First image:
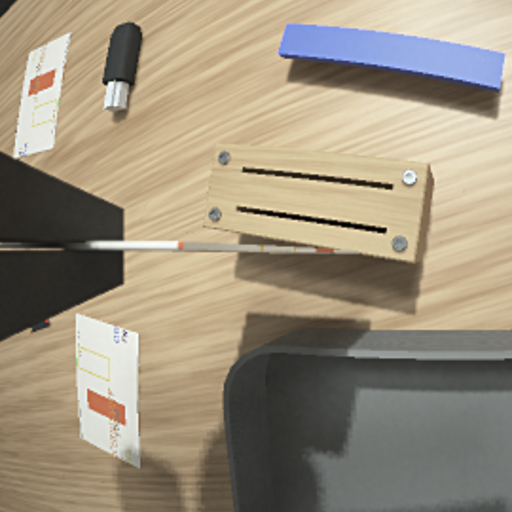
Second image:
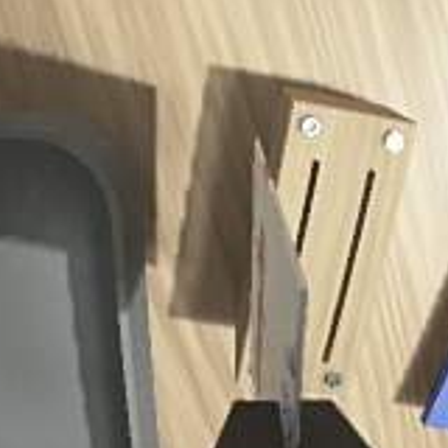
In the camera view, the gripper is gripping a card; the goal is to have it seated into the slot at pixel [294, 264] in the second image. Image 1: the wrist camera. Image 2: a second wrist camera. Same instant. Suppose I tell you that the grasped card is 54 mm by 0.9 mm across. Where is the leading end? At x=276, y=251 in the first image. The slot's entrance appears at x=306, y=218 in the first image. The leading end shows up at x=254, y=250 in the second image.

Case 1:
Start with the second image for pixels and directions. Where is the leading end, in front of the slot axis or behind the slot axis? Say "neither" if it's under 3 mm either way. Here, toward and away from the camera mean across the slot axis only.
in front
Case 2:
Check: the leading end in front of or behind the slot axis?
in front
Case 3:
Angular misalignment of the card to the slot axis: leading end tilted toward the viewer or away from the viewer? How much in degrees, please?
0°
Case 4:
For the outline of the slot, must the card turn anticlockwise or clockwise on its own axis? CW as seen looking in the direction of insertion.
clockwise
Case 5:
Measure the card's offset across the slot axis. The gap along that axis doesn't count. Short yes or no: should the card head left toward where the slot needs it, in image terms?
No
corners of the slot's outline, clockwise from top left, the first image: x=237, y=205, x=385, y=227, x=384, y=233, x=236, y=211
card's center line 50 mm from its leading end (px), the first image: x=183, y=249
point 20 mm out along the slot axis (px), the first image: x=283, y=214
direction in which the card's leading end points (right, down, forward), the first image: [0.31, 0.02, 0.95]
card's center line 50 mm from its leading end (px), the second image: x=268, y=352
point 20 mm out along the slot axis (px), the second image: x=302, y=295
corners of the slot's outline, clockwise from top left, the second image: x=312, y=161, x=320, y=162, x=277, y=355, x=270, y=354
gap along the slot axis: 9.1 mm
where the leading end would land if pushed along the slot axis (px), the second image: x=253, y=238
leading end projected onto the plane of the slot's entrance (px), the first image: x=287, y=251
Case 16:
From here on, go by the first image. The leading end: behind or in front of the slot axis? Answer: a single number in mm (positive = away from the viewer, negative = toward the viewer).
6.1
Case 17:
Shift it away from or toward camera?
Toward
